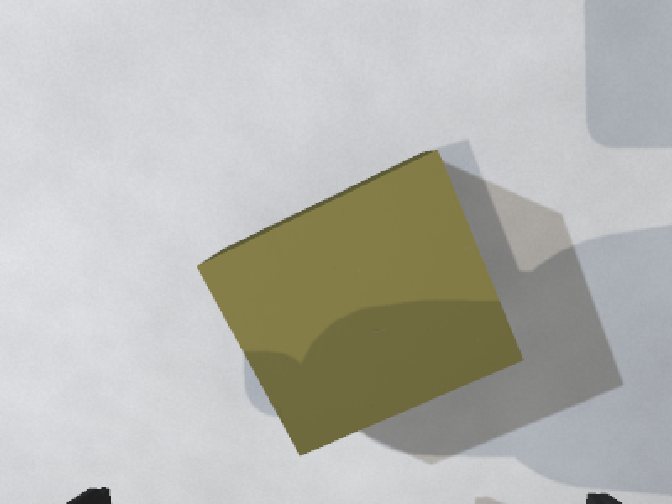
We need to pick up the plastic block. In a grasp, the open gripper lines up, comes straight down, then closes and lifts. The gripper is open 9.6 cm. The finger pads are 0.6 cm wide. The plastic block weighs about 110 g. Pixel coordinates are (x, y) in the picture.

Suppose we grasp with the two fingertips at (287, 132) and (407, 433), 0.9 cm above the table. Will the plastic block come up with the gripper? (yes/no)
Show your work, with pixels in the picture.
Way in: clear.
The fingers overlap it by 2.4 cm from their tips.
Width at the pads: 5.7 cm
Once gripped, the pads press on it head-on.
Weight: about 110 g
Center of mass: (362, 300), 0.3 cm horizontally from the middle of where it's gripped
The pads can hold that.
Answer: yes
